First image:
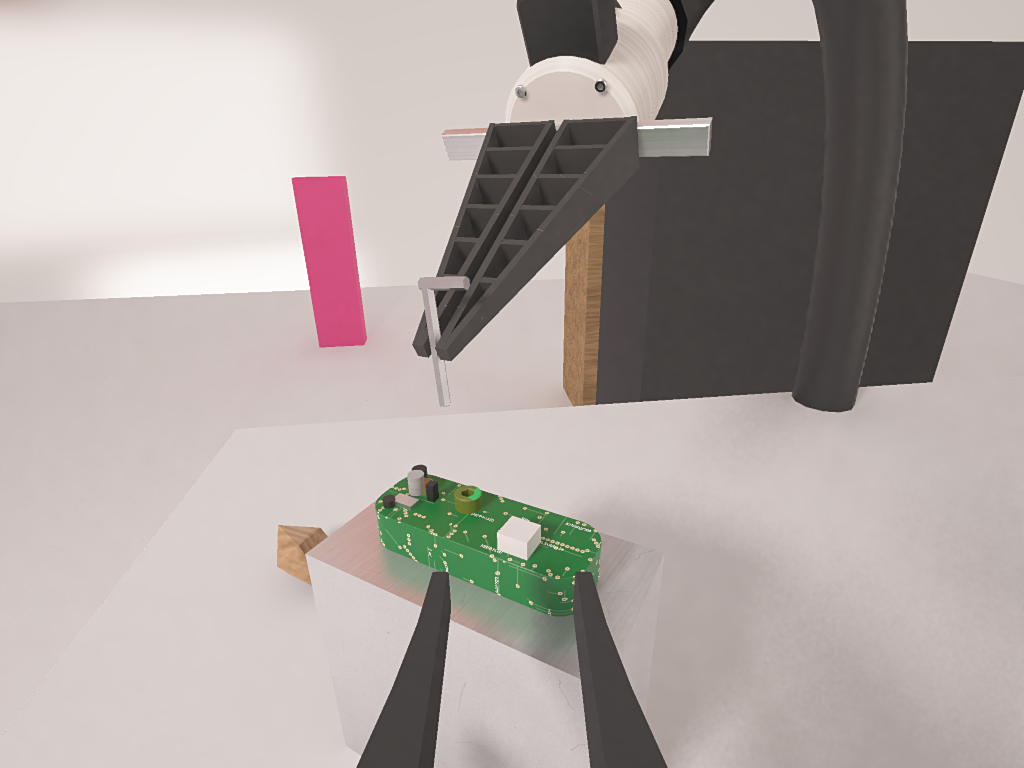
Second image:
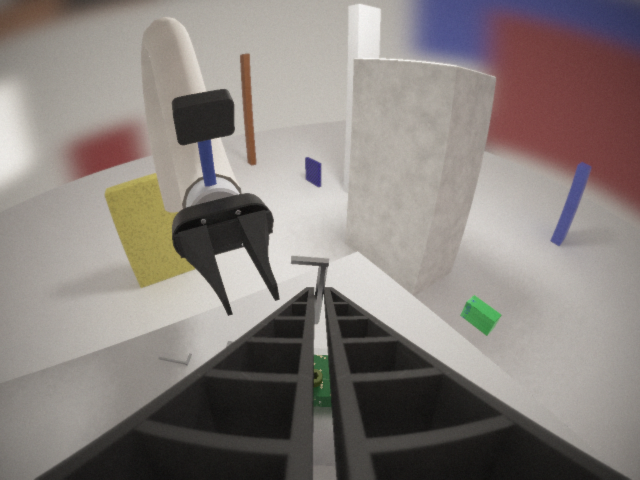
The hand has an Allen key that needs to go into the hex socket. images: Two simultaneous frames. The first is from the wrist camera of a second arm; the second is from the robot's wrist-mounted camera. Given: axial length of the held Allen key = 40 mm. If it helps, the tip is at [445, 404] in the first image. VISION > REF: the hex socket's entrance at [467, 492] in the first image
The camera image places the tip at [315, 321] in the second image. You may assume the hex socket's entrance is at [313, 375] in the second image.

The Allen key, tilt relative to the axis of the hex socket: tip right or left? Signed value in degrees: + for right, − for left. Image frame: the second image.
-5
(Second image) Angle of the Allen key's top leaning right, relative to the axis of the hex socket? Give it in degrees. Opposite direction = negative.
5
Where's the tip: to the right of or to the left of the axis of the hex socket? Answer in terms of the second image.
right
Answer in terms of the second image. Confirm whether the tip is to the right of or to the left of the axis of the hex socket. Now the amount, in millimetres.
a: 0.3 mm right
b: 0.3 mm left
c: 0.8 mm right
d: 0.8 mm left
c
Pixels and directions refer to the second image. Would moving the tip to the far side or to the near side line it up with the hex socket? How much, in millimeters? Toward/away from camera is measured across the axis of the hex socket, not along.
8.9 mm to the near side
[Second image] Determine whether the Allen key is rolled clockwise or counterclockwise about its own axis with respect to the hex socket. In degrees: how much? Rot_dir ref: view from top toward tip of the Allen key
Unclear from this view: somewhere between 9° clockwise and 20° counterclockwise. A closer look or another angle would help.
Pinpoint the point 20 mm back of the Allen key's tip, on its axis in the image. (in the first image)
[436, 343]
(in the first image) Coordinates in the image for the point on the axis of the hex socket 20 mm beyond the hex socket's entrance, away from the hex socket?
[464, 442]
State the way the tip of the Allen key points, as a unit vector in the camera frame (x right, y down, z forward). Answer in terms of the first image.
[0.10, 0.93, 0.34]
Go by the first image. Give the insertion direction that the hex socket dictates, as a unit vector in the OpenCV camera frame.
[0.02, 0.92, 0.39]
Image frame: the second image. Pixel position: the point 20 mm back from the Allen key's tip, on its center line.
[319, 293]
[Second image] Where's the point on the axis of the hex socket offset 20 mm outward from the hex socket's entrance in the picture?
[313, 356]
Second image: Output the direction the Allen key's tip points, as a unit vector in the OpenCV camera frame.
[-0.09, 0.81, 0.57]
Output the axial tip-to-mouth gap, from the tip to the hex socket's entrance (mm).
37.9
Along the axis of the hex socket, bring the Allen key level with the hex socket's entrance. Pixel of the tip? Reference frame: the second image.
[315, 362]
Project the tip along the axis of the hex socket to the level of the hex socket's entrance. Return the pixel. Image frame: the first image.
[452, 505]
